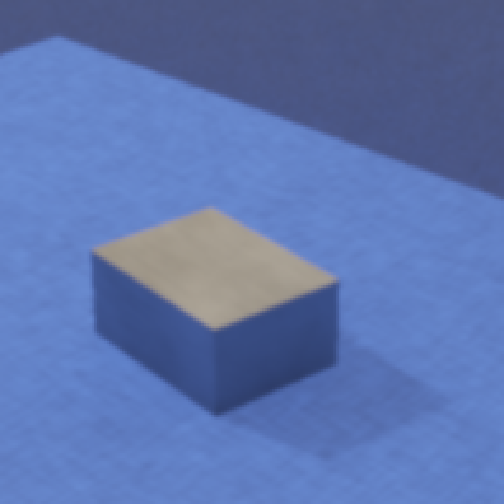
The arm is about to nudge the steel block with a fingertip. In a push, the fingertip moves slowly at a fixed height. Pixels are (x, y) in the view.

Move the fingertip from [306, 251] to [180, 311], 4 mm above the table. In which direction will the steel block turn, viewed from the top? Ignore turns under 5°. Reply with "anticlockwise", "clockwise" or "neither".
anticlockwise
